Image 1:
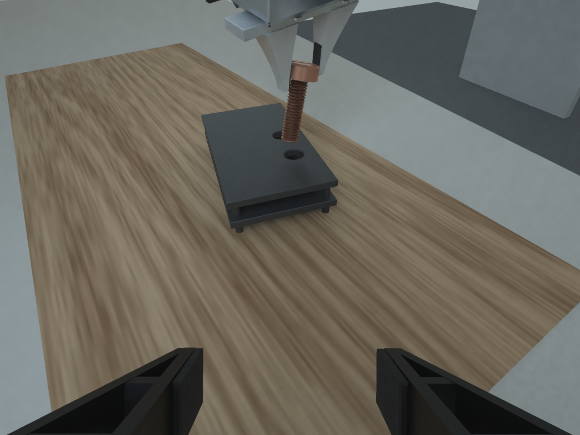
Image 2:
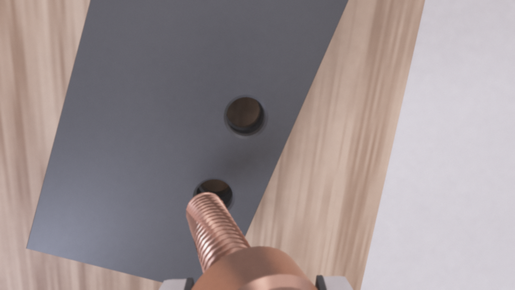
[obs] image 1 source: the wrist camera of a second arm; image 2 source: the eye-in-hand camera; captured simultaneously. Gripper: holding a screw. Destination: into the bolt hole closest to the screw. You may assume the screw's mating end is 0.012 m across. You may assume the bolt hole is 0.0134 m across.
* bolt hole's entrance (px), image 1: (294, 154)
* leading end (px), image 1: (289, 139)
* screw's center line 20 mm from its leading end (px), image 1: (294, 110)
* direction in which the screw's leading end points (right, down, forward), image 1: [-0.16, 0.86, 0.48]
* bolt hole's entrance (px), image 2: (214, 197)
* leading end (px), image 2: (204, 209)
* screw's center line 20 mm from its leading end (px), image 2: (220, 243)
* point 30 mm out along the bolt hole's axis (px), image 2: (209, 248)
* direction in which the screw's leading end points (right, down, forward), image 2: [-0.37, -0.21, 0.91]
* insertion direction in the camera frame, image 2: [-0.11, -0.25, 0.96]
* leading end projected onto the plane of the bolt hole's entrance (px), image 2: (207, 193)
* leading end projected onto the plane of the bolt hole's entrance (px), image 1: (290, 154)
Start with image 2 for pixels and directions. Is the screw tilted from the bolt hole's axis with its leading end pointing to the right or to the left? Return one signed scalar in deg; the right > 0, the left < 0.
-15
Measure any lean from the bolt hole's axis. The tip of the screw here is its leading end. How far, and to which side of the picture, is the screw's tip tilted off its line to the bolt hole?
15° to the left
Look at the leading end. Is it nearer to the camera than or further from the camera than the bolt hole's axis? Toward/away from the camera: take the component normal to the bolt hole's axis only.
nearer
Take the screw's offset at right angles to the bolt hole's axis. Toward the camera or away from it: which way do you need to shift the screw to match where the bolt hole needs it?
Away
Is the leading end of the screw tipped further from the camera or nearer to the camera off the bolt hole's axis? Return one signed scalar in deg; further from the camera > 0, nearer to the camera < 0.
4
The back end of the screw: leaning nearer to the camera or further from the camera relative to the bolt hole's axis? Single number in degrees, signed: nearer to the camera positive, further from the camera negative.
4
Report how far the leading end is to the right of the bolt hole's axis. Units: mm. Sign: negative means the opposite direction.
-2.6
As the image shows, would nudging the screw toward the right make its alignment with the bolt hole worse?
No
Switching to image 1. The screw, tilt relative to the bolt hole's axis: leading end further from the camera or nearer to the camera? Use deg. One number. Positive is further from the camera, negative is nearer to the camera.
-11
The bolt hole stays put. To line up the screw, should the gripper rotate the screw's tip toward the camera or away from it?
Rotate the tip 11° away from the camera.
